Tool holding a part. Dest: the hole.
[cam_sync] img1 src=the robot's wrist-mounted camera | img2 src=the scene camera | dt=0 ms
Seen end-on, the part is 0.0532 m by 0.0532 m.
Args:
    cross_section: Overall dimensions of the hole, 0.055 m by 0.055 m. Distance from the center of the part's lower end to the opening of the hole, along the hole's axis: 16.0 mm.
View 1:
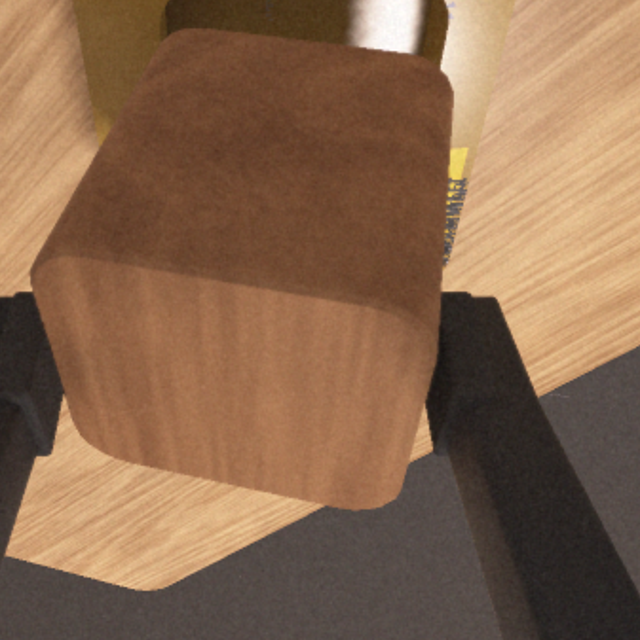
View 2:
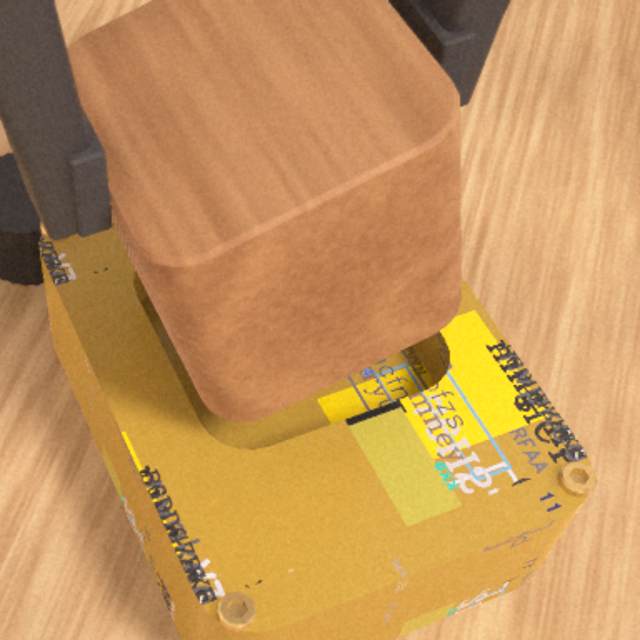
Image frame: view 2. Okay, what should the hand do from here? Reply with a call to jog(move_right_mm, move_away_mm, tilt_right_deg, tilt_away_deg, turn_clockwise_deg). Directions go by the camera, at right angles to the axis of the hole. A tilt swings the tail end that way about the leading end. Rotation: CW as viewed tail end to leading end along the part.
jog(1.0, 2.2, 12, 8, 0)
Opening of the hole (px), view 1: (301, 101)
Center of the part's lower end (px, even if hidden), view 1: (296, 157)
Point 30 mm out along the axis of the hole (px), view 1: (313, 203)
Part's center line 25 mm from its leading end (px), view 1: (269, 251)
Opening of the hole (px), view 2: (287, 315)
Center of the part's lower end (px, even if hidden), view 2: (289, 274)
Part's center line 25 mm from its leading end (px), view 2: (269, 197)
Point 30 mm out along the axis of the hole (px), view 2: (302, 218)
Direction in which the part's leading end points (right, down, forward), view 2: [0.24, 0.44, 0.86]
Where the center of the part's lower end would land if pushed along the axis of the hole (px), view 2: (281, 323)
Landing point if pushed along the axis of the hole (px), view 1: (291, 106)
